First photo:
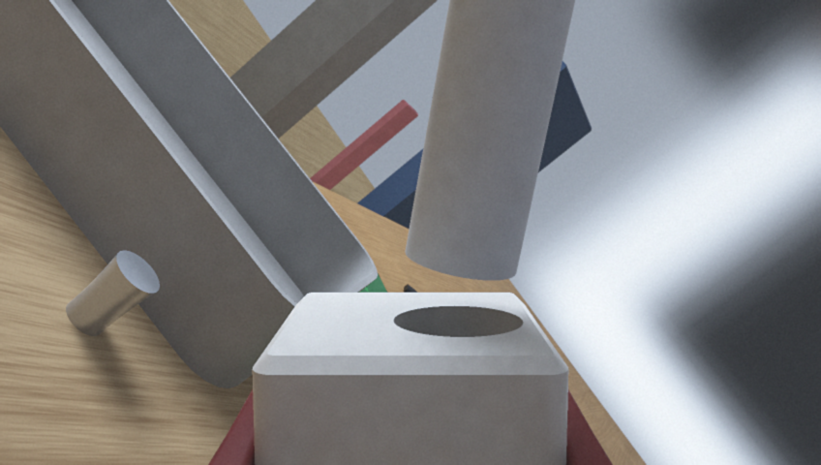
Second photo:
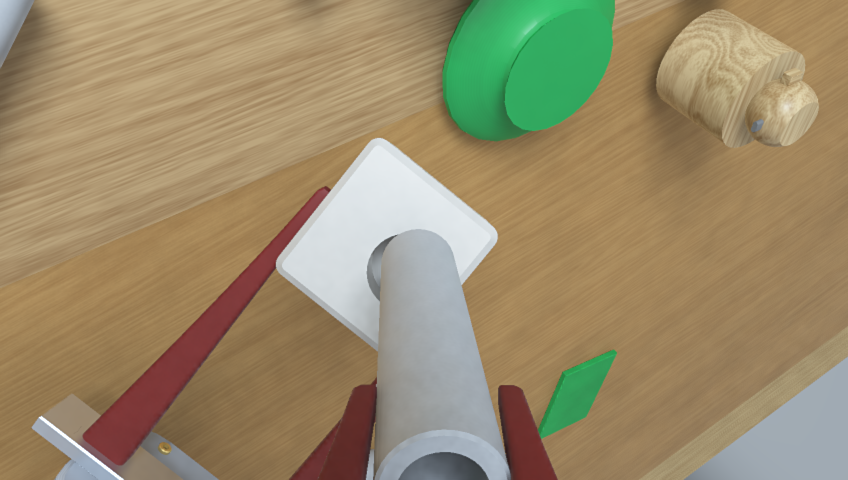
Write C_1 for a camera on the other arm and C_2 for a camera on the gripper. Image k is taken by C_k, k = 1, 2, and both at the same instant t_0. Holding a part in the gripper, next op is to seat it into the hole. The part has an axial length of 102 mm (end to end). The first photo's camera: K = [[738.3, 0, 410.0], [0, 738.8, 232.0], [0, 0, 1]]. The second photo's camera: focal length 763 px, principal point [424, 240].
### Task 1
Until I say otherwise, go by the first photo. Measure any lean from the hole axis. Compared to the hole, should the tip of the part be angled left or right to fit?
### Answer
Right.
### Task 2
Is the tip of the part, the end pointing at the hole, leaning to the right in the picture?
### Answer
No
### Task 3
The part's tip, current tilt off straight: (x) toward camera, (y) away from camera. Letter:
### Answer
y
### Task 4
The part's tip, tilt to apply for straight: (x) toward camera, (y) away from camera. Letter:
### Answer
x
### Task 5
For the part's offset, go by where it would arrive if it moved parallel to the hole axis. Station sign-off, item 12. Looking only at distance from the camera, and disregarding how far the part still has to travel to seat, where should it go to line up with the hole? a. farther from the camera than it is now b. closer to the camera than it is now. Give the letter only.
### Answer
b
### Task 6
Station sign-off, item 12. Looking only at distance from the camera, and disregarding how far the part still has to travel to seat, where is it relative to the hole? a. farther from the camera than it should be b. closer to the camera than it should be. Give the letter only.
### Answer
a
